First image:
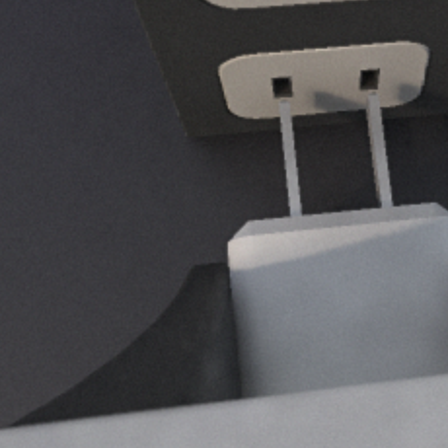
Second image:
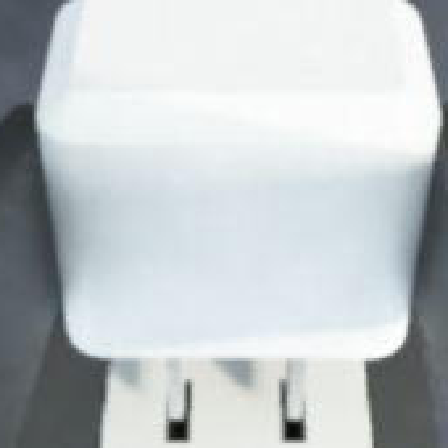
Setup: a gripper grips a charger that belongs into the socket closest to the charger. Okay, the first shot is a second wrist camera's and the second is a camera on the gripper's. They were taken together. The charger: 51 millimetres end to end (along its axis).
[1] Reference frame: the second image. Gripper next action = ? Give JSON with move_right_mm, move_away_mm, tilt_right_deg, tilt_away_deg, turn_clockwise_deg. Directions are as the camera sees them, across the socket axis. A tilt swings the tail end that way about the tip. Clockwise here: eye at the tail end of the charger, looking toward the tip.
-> {"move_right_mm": 0.0, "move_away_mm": -0.1, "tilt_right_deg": 0, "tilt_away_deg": 0, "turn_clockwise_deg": 0}
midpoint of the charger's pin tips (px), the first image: (328, 104)
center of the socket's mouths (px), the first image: (326, 83)
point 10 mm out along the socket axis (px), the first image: (333, 148)
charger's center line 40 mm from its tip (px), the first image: (360, 376)
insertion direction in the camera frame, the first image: [-0.13, -0.97, 0.20]
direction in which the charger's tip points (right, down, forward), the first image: [-0.13, -0.97, 0.21]
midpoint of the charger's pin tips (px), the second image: (235, 393)
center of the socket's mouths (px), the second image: (235, 410)
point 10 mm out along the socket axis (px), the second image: (236, 357)
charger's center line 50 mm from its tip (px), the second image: (238, 50)
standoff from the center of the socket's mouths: 0.003 m
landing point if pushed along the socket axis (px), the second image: (235, 409)
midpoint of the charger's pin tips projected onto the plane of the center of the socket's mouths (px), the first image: (326, 83)
